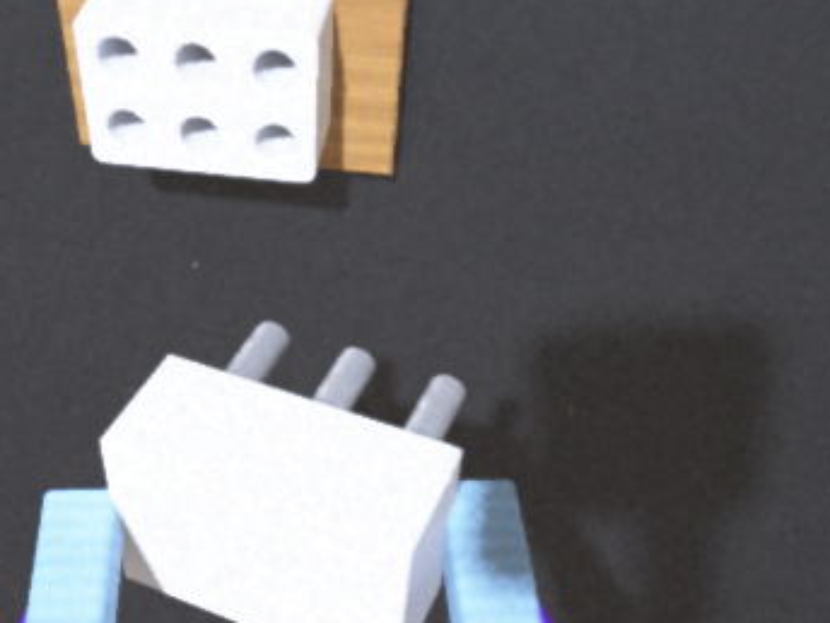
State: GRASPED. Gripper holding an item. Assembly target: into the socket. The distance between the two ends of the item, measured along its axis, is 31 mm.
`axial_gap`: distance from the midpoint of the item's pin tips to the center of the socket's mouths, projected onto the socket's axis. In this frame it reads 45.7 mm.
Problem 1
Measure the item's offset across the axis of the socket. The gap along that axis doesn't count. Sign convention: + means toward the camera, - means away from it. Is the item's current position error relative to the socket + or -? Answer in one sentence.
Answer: The error is -.
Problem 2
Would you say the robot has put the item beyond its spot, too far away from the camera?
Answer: Yes
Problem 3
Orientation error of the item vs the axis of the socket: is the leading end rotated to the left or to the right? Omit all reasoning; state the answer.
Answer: Right
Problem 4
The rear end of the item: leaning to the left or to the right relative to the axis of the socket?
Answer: Left
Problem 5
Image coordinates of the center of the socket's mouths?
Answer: (197, 104)
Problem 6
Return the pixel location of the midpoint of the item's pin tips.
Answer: (356, 396)
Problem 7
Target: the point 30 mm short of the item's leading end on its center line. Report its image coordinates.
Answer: (254, 560)
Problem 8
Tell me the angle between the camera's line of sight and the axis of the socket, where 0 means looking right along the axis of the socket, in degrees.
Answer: 34 degrees
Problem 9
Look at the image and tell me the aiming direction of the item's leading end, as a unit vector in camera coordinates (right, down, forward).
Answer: [0.44, -0.67, 0.59]
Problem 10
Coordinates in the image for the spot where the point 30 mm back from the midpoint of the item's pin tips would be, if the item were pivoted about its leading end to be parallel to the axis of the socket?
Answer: (318, 580)
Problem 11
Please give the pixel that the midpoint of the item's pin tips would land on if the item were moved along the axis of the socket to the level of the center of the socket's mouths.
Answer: (397, 194)
